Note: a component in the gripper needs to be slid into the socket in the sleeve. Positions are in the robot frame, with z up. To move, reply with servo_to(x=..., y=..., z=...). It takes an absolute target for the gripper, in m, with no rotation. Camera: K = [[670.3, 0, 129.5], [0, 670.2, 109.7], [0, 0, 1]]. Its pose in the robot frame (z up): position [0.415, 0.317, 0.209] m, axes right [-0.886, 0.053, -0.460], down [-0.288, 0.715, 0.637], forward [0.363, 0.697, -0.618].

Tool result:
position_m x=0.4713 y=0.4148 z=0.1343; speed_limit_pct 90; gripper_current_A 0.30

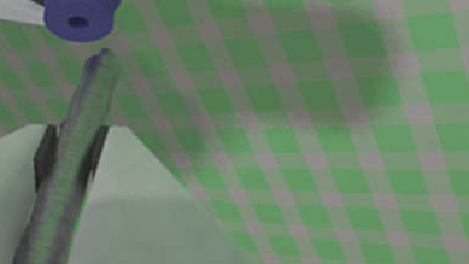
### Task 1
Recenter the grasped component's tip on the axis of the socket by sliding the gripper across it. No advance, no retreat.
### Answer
servo_to(x=0.4769, y=0.4111, z=0.1380)
